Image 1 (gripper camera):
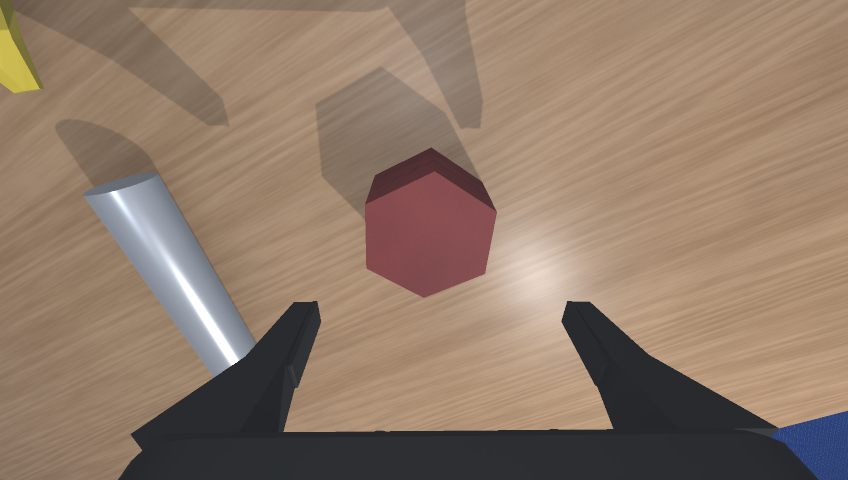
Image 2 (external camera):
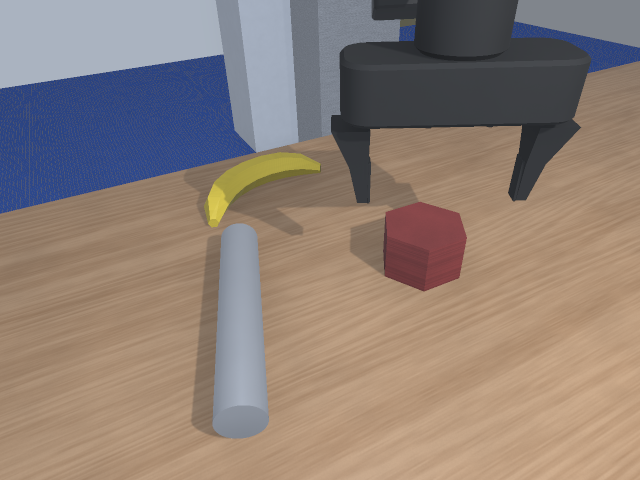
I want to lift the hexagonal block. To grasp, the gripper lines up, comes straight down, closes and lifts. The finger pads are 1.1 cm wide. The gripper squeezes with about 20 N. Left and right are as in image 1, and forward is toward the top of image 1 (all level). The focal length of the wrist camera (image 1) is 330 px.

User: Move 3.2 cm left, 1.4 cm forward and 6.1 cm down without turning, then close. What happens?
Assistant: A finger hits the hexagonal block on the way in.

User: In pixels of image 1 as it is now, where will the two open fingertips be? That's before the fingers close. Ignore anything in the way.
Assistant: [283, 210] and [462, 211]

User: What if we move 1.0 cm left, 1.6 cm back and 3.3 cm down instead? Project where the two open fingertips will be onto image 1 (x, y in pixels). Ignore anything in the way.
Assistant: [321, 290] and [511, 290]
